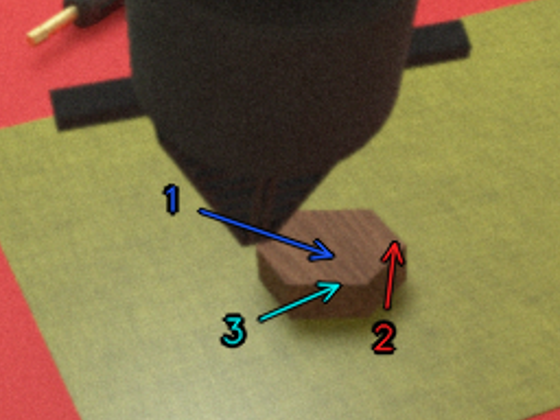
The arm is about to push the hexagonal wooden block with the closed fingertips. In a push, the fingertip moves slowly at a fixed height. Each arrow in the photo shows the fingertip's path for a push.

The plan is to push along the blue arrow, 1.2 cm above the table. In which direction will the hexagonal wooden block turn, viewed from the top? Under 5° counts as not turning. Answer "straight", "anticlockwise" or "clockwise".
straight
